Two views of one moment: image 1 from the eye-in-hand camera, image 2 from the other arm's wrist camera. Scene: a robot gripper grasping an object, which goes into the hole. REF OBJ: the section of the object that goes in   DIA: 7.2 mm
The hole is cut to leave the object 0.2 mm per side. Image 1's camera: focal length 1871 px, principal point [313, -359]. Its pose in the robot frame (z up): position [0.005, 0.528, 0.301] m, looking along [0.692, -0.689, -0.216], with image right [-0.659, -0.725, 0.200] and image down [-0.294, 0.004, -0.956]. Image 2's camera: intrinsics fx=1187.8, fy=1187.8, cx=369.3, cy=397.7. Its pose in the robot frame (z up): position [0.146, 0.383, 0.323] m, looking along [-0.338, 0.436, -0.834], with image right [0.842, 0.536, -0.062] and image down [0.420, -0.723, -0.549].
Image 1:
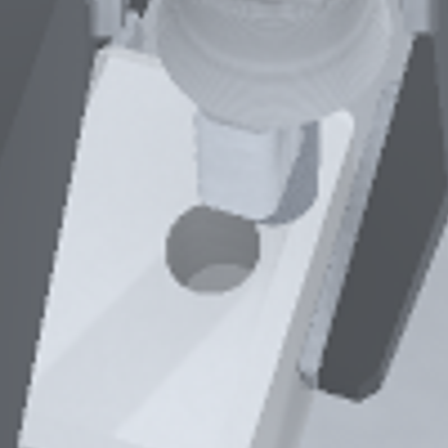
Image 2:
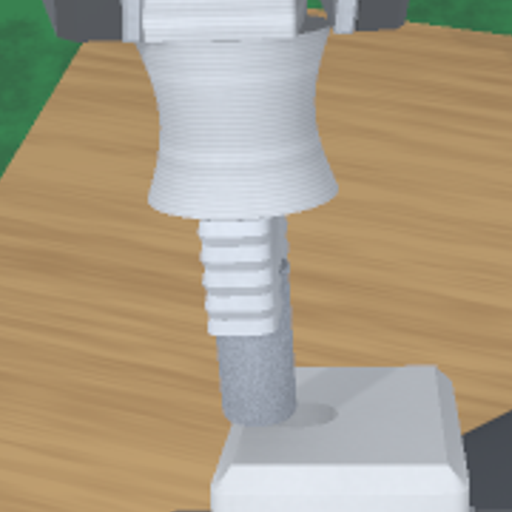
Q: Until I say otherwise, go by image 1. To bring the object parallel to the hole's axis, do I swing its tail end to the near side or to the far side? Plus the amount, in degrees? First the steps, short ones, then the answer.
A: If it were straight, the object would be seen about 26° from end-on
It's seen about 31° from end-on
Its tail end leans 31 - 26 = 5° to the far side, so its tip points to the near side
Answer: near side, 5 degrees

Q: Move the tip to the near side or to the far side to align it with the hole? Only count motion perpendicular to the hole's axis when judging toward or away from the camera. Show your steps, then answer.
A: Image 1: tip at [273, 187], hole at [212, 247]
Image 2: tip at [260, 411], hole at [300, 414]
Let g be the gap along the axis, d the offset away from image 1's camera, and s the offset to the right in image 1
s ≈ 5.5 mm
In image 1 it looks 3.6 mm out along the axis: 0.41 g + 0.91 d - 0.04 s = 3.6
In image 2 it looks 0.5 mm out along the axis: 0.94 g - 0.31 d - 0.13 s = 0.5
Solving: g = 2.3 mm, d = 3.1 mm
Answer: near side
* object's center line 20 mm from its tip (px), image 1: [273, 40]
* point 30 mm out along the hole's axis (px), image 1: [179, 59]
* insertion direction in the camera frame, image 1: [0.03, 0.67, 0.74]
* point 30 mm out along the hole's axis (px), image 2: [290, 114]
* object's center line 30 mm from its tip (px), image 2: [236, 100]
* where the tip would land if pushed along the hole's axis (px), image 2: [261, 432]
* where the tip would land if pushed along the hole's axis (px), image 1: [275, 199]
